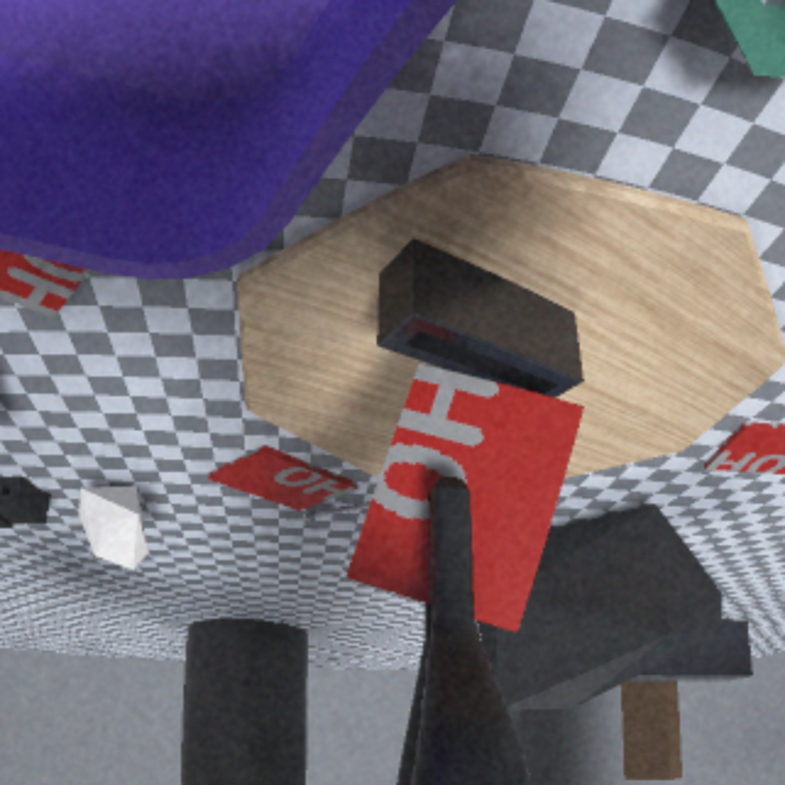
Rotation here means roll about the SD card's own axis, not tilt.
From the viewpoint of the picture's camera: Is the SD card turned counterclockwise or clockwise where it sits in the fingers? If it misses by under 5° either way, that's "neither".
counterclockwise
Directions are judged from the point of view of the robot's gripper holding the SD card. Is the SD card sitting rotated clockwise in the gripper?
no
